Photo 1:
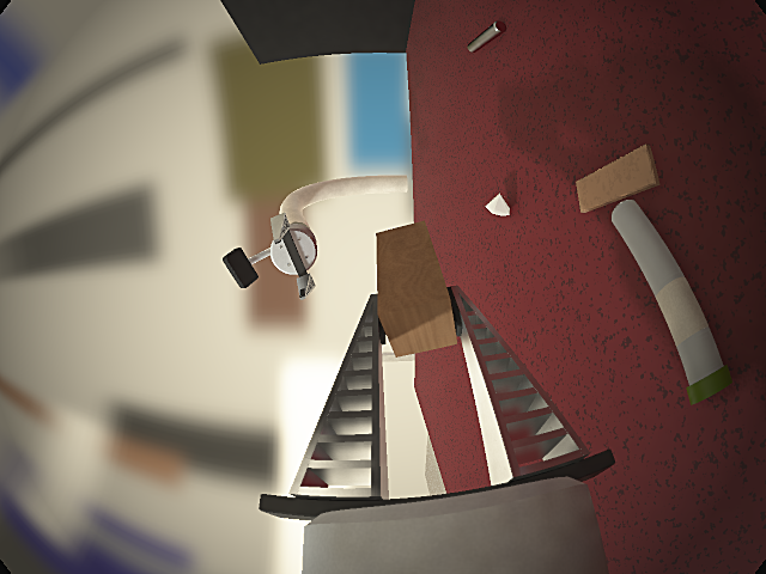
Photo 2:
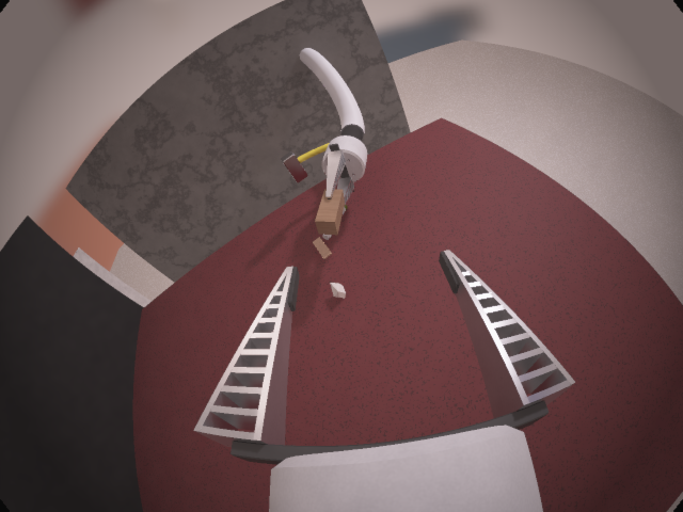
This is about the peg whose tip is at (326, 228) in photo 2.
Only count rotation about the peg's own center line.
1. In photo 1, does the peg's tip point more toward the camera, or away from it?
Away
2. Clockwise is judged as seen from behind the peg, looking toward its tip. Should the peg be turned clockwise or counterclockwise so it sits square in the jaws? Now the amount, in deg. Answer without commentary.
Clockwise, 9.8 degrees
